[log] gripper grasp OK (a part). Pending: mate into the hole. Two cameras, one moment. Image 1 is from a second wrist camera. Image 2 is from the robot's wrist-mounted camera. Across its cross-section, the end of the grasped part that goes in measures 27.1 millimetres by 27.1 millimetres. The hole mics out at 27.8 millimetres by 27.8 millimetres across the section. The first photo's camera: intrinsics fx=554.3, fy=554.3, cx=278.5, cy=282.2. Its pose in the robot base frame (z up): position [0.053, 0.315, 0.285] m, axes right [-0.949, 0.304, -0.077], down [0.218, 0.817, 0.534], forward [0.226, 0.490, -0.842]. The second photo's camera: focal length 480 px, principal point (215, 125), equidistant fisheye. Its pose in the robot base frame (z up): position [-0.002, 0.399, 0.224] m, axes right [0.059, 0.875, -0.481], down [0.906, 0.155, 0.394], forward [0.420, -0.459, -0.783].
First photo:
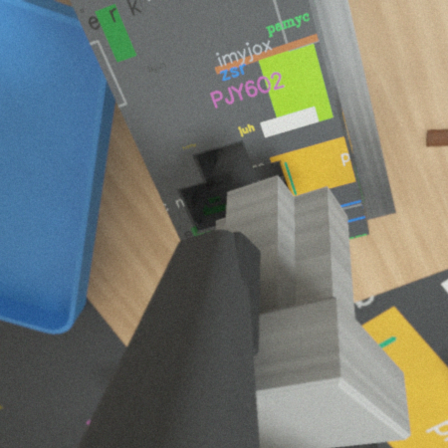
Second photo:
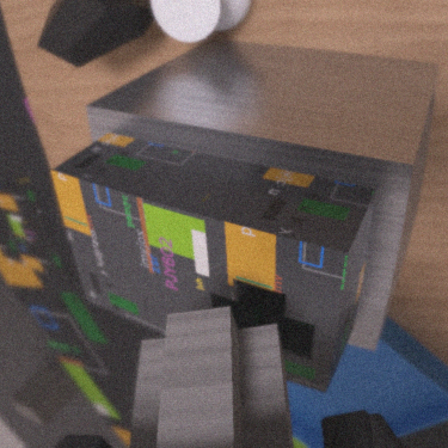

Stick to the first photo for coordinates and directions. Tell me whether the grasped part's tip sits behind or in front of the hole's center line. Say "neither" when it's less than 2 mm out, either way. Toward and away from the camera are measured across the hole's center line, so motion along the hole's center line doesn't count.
in front
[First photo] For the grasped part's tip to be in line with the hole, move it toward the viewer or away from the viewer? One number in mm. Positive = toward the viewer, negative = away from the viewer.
-8
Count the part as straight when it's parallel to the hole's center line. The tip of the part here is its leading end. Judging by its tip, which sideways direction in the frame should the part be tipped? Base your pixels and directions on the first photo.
Right
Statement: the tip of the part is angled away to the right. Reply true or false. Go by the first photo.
false
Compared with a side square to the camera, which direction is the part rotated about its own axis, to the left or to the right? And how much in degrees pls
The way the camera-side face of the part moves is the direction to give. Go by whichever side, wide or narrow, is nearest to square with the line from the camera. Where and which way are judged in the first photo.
left, 27°
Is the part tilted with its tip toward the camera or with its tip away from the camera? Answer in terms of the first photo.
It's tilted 27° with its tip toward the camera.
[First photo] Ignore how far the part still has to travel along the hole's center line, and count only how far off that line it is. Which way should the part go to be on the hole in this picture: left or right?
left
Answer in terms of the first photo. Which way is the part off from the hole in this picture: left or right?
right
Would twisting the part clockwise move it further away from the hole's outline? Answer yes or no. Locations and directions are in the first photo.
No
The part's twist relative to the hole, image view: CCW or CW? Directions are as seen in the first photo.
CCW
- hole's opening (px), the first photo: (236, 198)
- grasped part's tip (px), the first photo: (281, 218)
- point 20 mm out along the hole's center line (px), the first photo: (224, 233)
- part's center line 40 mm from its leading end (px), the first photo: (282, 390)
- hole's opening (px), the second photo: (259, 326)
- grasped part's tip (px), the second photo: (214, 349)
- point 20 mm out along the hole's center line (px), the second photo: (221, 385)
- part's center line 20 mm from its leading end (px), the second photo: (214, 437)
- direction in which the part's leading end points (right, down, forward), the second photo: [0.00, -0.49, 0.87]
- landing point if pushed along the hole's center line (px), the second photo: (257, 286)
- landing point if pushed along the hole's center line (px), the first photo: (287, 183)
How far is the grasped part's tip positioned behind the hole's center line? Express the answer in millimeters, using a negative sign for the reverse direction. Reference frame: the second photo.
-13
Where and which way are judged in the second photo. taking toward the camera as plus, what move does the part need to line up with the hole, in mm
-13 mm
